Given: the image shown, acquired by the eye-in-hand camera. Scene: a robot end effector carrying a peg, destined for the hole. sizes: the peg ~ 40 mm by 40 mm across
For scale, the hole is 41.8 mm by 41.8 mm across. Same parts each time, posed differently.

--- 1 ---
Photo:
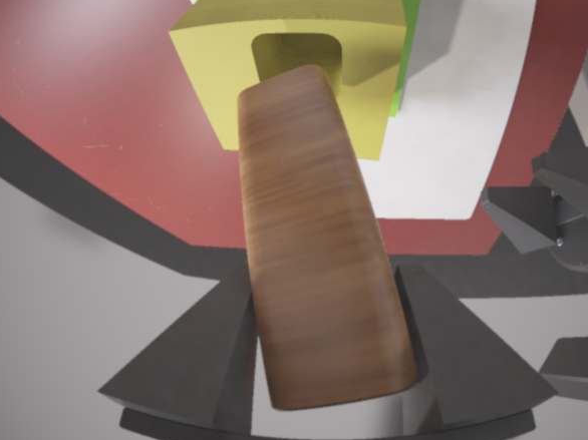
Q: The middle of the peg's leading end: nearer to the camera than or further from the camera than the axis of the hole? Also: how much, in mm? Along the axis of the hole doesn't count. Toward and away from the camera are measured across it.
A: 6 mm further
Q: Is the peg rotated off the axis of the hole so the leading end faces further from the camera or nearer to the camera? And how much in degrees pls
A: 7° further

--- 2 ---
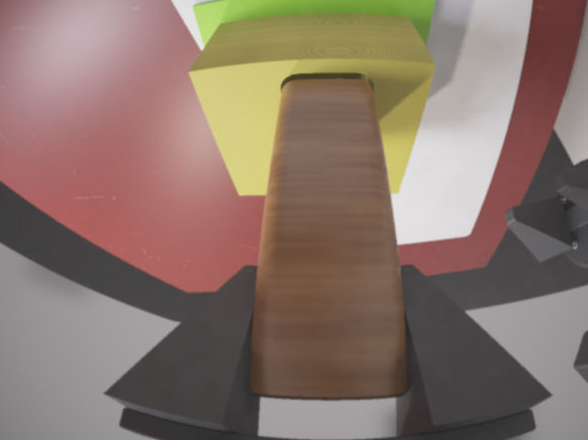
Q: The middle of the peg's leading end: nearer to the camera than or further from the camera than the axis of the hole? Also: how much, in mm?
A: 0 mm
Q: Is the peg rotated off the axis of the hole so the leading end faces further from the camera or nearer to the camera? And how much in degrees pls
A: 0°
